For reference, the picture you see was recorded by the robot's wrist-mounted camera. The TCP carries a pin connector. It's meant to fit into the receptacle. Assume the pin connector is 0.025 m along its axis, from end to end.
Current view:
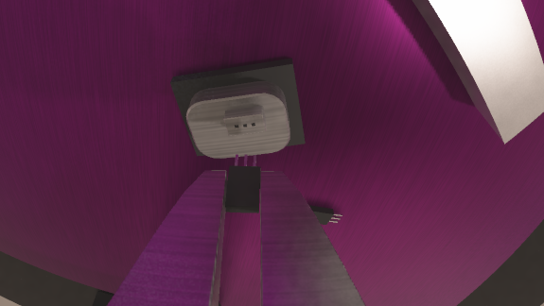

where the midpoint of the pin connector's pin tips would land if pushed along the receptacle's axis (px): (248, 134)
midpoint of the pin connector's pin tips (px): (246, 155)
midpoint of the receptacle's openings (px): (244, 125)
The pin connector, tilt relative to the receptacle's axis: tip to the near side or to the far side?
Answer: near side
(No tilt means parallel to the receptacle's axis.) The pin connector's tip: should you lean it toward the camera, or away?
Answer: away
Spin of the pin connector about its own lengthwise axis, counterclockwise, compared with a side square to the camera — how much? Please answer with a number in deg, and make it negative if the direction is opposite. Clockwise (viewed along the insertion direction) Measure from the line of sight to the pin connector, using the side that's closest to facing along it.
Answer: 4.0
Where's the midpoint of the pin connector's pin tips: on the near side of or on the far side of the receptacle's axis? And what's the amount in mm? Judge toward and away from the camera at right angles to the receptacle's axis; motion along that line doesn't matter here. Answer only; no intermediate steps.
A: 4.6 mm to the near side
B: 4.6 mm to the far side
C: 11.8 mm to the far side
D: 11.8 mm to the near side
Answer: B
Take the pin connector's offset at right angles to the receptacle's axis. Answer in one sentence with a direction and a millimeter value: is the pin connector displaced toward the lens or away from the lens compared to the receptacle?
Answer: It is displaced 4.6 mm away from the lens.
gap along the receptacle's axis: 13.0 mm
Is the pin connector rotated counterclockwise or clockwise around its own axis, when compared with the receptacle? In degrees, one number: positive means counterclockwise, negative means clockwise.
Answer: -10.8
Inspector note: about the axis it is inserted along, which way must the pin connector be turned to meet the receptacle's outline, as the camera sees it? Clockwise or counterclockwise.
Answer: counterclockwise
